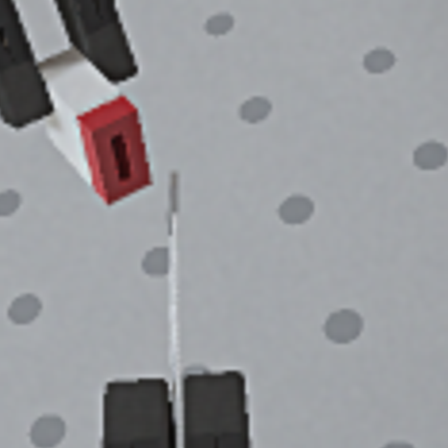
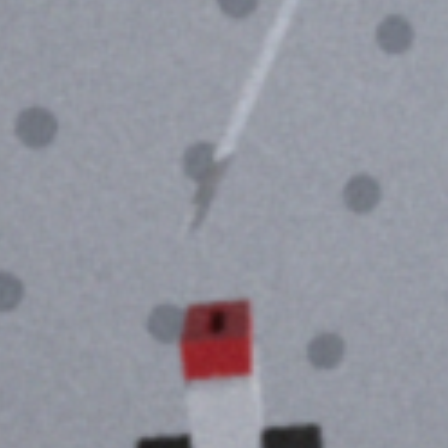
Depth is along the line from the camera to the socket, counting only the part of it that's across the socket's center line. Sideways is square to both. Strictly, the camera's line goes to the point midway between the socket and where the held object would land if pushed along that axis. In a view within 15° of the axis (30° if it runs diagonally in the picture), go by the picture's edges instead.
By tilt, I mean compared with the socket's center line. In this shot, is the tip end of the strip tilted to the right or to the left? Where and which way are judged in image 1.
It's tilted to the right.

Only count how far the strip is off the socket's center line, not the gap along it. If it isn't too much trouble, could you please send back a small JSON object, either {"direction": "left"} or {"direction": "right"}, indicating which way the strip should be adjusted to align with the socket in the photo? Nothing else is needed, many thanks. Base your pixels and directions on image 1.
{"direction": "left"}

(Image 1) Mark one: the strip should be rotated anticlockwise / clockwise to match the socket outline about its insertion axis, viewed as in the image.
anticlockwise

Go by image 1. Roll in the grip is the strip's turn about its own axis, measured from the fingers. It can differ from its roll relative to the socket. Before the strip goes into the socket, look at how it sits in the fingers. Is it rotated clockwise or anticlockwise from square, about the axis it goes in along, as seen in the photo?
It's rotated clockwise from square.
